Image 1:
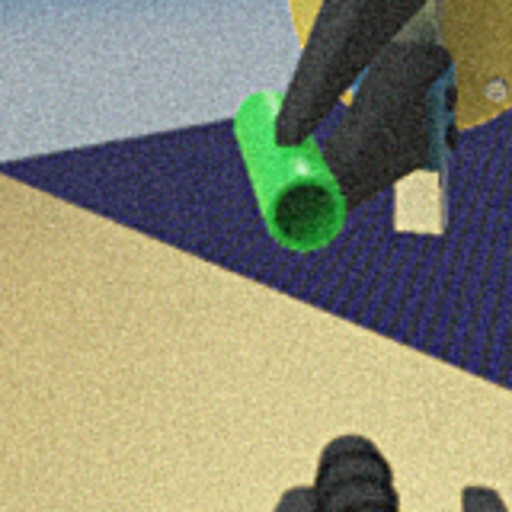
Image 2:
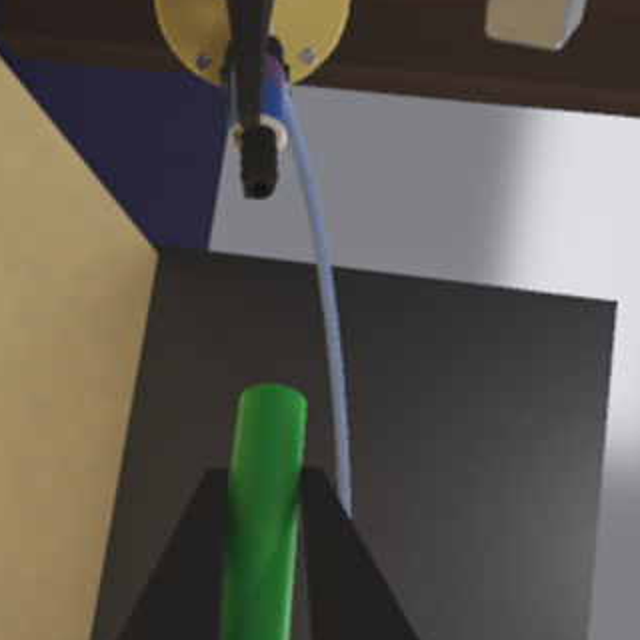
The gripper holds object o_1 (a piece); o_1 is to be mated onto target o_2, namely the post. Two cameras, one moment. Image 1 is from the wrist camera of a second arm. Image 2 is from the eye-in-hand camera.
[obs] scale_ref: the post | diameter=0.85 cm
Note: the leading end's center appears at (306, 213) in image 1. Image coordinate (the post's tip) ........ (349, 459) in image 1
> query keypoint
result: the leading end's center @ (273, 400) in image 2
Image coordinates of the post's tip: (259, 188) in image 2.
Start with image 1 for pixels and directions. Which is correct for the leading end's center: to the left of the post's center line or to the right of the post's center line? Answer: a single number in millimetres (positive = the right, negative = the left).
1

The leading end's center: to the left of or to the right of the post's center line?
right

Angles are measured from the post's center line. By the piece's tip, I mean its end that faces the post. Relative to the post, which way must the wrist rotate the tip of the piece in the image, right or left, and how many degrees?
Left, 4 degrees

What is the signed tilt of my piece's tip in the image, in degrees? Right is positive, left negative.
4°

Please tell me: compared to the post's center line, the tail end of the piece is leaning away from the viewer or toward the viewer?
away

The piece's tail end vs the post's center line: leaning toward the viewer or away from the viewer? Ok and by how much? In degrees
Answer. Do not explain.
away, 6°
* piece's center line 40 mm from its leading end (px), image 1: (272, 133)
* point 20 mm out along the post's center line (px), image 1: (328, 359)
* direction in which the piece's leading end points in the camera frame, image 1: [0.20, 0.41, -0.89]
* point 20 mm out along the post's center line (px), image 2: (260, 255)
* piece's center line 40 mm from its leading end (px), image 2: (250, 633)
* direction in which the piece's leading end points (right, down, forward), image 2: [0.09, -0.82, 0.56]
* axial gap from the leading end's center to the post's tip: 56 mm
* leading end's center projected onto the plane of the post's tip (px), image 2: (267, 185)
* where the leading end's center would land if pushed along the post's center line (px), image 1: (356, 445)

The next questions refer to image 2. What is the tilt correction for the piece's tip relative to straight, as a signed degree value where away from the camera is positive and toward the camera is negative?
+3°

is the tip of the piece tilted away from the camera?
no

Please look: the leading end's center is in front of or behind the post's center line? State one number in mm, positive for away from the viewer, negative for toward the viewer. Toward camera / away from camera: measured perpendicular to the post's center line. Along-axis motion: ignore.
-1

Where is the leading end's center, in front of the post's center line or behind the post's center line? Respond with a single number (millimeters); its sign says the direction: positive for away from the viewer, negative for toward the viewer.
-1
